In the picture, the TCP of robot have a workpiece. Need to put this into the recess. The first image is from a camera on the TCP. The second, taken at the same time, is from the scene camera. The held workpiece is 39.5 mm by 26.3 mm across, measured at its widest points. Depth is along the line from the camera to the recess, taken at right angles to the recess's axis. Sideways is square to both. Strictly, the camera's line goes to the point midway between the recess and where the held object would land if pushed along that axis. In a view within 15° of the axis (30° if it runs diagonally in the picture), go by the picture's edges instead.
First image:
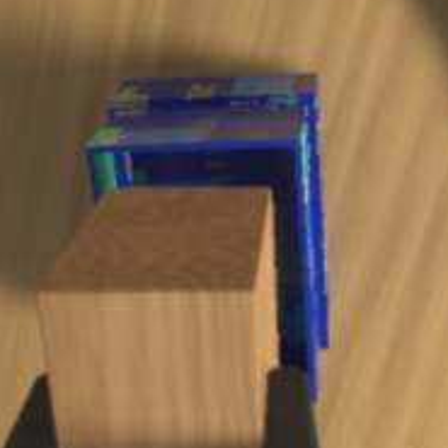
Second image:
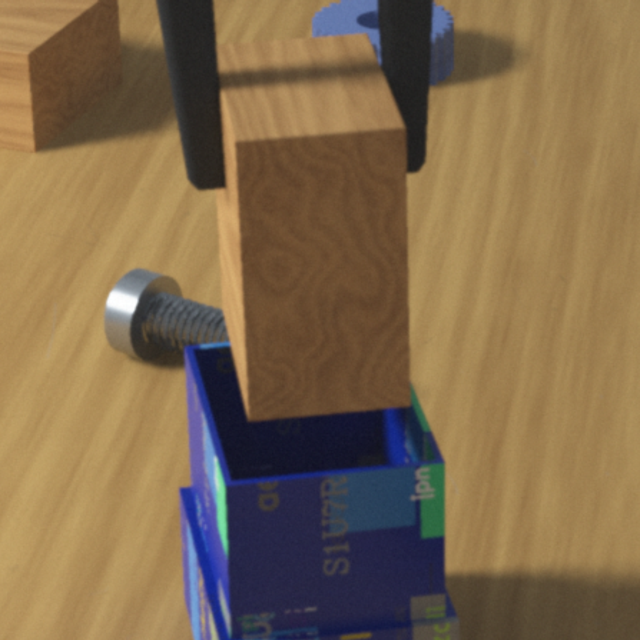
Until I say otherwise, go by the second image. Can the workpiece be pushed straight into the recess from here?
Not yet. Twist the workpiece 2 degrees anticlockwise, as seen from its back end. Then push it straight in.
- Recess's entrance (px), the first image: [208, 282]
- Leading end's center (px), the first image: [198, 302]
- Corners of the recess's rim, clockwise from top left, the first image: [93, 153], [294, 145], [310, 396], [131, 404]
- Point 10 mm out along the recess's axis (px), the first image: [202, 302]
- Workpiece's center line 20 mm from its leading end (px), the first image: [185, 348]
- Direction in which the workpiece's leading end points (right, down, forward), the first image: [-0.04, -0.46, 0.89]
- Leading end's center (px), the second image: [313, 357]
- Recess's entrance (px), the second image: [309, 402]
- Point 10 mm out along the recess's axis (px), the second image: [308, 349]
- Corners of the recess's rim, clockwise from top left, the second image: [192, 348], [381, 330], [436, 460], [231, 481]
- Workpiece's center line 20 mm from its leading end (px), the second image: [309, 249]
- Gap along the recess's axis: 8.2 mm
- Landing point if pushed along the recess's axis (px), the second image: [314, 400]
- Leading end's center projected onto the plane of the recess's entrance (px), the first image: [203, 285]
